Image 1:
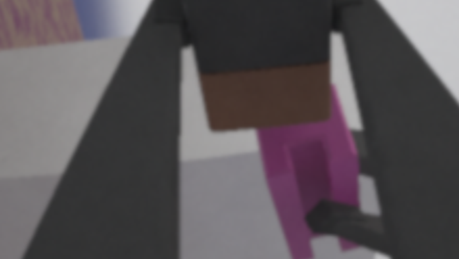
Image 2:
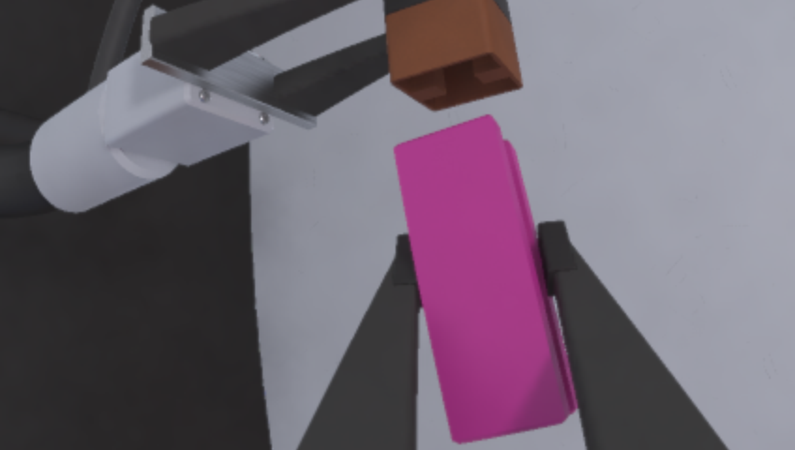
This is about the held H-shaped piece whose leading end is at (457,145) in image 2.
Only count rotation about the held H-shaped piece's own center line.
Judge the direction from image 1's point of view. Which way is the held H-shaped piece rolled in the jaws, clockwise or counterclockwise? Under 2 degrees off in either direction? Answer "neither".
Clockwise

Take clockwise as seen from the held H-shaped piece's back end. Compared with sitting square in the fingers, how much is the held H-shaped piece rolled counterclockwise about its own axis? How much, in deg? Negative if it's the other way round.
+15

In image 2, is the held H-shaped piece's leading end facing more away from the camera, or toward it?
Away

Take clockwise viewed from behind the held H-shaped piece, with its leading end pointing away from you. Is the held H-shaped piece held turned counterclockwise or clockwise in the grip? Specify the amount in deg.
15 degrees counterclockwise

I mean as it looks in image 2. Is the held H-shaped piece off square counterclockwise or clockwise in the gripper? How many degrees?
15 degrees counterclockwise
